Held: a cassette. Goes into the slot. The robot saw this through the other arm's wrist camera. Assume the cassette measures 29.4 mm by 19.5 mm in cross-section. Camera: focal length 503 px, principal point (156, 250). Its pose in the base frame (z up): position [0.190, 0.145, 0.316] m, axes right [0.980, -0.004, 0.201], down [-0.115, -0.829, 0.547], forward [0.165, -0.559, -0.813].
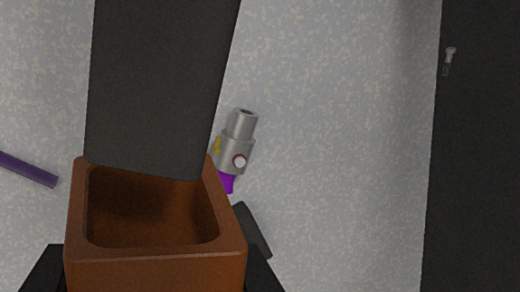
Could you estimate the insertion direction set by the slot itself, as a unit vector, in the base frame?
[0.00, -1.00, -0.02]

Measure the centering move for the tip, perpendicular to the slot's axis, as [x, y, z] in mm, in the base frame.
[0.2, 0.1, -3.2]
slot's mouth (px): (148, 196)

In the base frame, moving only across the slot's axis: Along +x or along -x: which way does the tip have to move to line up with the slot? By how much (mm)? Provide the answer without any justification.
+x, 0.2 mm

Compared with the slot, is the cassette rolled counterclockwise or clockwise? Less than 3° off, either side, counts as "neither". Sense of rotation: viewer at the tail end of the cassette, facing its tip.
clockwise

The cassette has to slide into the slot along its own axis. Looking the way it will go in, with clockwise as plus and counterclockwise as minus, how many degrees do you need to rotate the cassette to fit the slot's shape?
-10.8°
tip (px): (150, 138)
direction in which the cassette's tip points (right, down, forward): [-0.15, 0.81, 0.57]

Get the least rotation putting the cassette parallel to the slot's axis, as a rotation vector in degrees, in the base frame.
[-2, 0, 9]

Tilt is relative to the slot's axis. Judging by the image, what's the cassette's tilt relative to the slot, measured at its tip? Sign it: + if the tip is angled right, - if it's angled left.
-8.8°

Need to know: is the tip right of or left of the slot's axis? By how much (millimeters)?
right, 0.4 mm

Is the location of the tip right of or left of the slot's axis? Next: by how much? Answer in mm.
right, 0.4 mm
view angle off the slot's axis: 60.8°
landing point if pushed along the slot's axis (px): (150, 204)

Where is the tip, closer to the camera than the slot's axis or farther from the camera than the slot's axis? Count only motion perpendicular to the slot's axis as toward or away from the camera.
closer

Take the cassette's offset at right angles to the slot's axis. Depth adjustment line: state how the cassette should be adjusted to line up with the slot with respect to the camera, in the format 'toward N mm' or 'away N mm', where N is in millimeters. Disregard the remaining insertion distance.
away 3.1 mm
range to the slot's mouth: 10.2 cm

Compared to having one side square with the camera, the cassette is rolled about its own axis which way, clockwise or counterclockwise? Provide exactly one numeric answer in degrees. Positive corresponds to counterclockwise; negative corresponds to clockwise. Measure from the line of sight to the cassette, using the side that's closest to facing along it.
-3.0
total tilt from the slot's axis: 8.8°
